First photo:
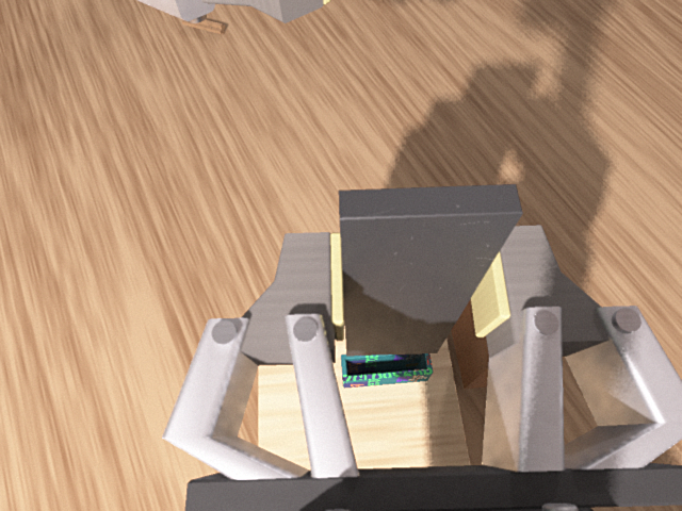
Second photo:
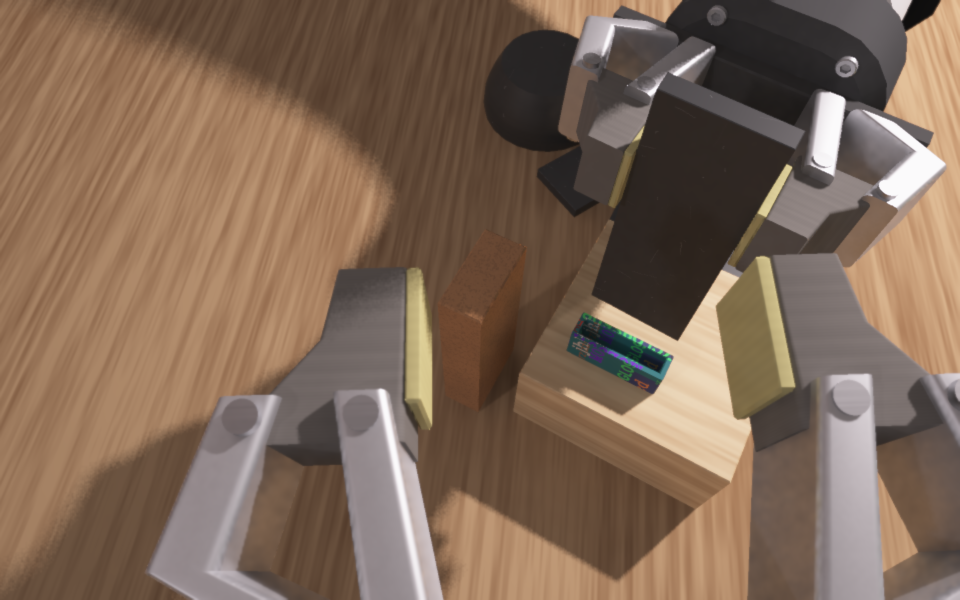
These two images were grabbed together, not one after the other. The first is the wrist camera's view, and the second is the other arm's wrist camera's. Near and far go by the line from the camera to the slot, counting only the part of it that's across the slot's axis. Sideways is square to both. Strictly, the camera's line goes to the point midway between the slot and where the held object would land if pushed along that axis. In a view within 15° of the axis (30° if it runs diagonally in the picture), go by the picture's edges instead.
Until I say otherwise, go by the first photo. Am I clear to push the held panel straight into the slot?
Not yet. Roll the held panel 3 degrees anticlockwise, as seen from its upper end. Then slide it straight in.
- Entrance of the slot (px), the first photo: (386, 363)
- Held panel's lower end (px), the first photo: (391, 346)
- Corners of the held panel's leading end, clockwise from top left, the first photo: (345, 339), (434, 336), (437, 353), (346, 356)
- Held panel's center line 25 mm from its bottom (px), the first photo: (397, 322)
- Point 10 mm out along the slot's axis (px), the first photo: (388, 357)
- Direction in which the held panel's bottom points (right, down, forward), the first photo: [0.02, 0.45, 0.89]
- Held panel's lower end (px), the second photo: (637, 311)
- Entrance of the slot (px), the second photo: (622, 345)
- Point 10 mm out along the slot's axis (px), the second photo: (627, 332)
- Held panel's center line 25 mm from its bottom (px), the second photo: (656, 269)
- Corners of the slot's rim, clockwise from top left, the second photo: (586, 318), (666, 358), (659, 373), (578, 332)
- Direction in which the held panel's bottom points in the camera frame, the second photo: [-0.01, 0.48, 0.88]
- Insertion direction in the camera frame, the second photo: [-0.01, 0.48, 0.88]
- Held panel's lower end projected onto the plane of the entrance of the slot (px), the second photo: (622, 345)
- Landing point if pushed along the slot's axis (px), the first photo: (386, 364)
